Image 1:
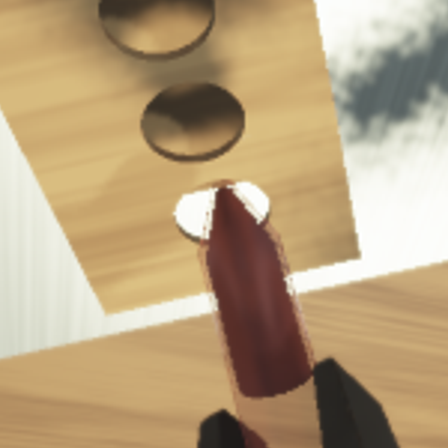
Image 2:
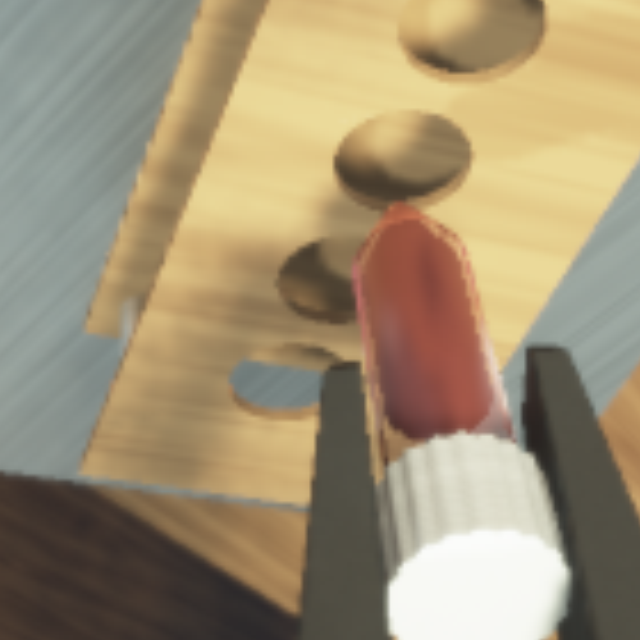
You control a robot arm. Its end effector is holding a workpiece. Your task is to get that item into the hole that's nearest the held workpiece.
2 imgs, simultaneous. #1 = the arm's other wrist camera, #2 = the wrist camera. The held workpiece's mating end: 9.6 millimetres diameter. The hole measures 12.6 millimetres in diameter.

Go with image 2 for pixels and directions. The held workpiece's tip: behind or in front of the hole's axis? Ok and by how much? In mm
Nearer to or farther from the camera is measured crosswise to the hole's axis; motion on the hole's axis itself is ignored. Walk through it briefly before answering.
Image 2: leading end at (400, 214), hole at (403, 163)
Image 1: leading end at (222, 185), hole at (193, 124)
Let g be the gap along the axis, d the offset away from image 2's camera, and s the offset to the right in image 2
s ≈ -0.9 mm
In image 2 it looks 4.2 mm out along the axis: 0.69 g + 0.72 d = 4.2
In image 1 it looks 7.3 mm out along the axis: 0.65 g - 0.62 d + 0.44 s = 7.3
Solving: g = 9.1 mm, d = -2.9 mm
So: In front, 2.9 mm

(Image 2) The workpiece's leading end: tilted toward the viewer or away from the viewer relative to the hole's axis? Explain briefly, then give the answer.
Leading end at (400, 214)
30 mm back along its center line: (445, 436)
If it were straight, that would be at (441, 502)
The difference has a component of 55.7 px toward the viewer
At about 8.16 px/mm, that's 55.7 / 8.16 = 6.8 mm
Its rear end leans asin(6.8 / 30) = 13° that way, so its leading end points away from the viewer
So: Away

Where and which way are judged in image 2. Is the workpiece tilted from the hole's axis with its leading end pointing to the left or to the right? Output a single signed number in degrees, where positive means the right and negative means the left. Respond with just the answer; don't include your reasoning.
-2

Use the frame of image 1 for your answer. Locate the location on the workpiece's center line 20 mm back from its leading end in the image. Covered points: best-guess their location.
(262, 335)

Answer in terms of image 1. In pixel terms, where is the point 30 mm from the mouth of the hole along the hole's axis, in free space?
(218, 316)

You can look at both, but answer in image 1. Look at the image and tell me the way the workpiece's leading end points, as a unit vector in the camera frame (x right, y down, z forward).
[-0.25, -0.88, 0.40]

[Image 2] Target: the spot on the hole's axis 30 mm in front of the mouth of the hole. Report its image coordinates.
(442, 426)

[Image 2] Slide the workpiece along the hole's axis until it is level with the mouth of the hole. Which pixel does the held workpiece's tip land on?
(389, 141)

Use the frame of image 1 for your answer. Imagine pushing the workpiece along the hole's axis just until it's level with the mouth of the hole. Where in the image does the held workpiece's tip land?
(214, 133)

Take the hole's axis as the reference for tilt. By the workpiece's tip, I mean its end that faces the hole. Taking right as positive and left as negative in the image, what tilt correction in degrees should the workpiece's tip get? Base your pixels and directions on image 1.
6°
